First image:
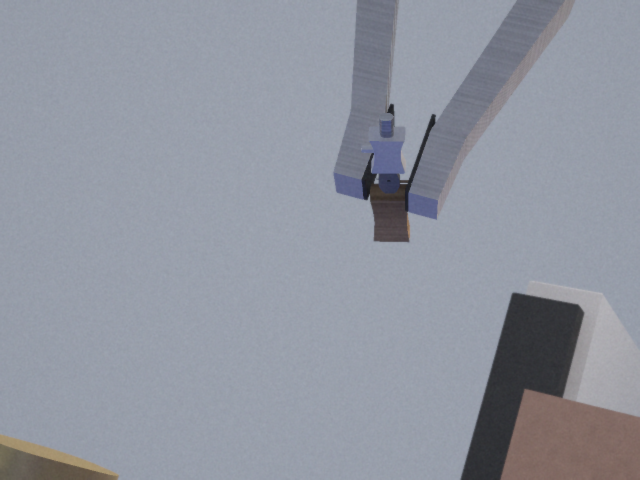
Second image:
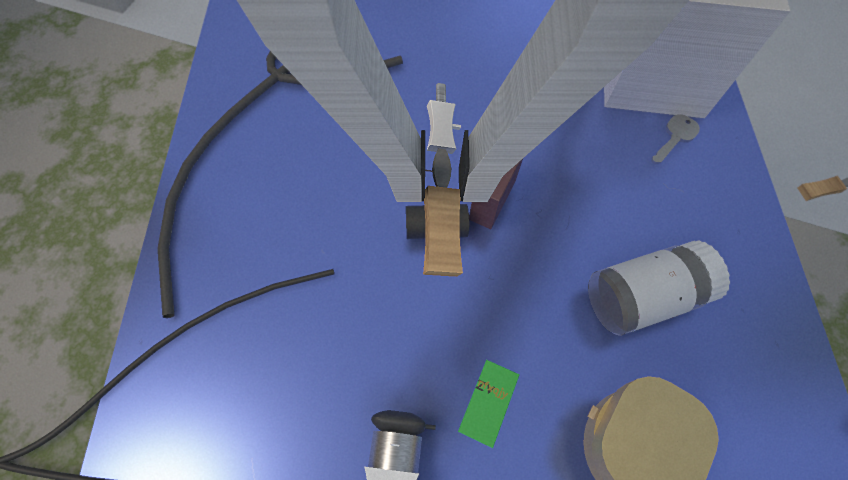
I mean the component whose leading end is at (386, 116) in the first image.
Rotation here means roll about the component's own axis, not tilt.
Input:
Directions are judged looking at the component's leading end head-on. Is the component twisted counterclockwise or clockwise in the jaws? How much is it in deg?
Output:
16° counterclockwise
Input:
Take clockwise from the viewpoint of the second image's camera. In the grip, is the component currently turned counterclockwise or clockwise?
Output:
Clockwise
